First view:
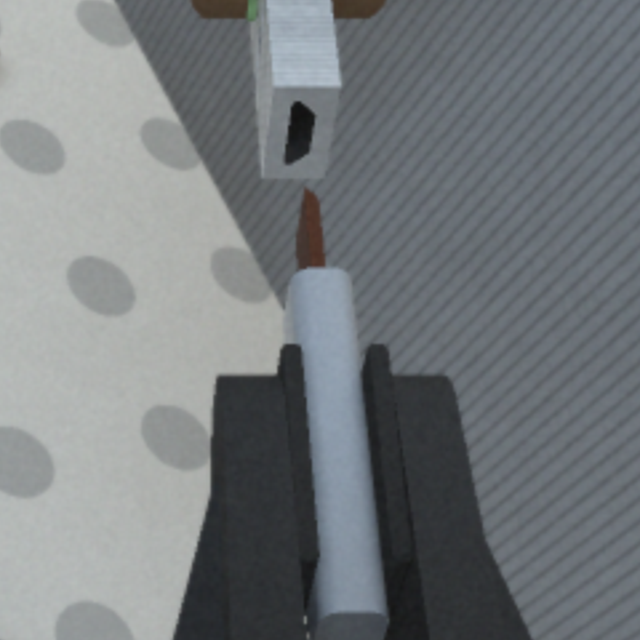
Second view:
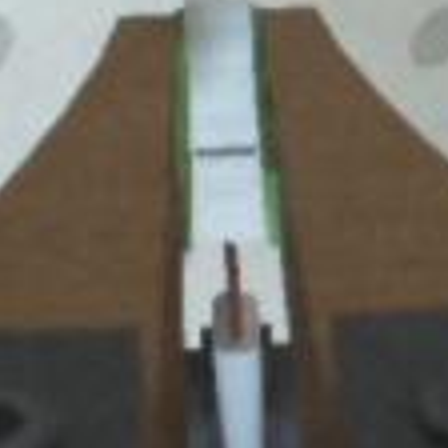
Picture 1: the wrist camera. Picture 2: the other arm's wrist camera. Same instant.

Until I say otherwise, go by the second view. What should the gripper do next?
It's lined up and straight, so slide it straight in.
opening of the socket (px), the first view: (300, 133)
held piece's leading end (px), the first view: (307, 210)
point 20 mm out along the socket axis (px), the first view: (320, 351)
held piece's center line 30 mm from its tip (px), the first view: (342, 580)
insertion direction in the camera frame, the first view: [0.00, -0.85, 0.52]
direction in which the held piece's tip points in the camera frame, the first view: [0.00, -0.85, 0.52]
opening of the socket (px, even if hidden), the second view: (227, 198)
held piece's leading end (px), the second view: (231, 259)
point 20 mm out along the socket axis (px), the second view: (237, 350)
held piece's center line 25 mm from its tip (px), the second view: (242, 431)
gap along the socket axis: 8 mm
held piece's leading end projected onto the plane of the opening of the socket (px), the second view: (227, 198)
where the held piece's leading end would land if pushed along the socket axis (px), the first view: (300, 133)
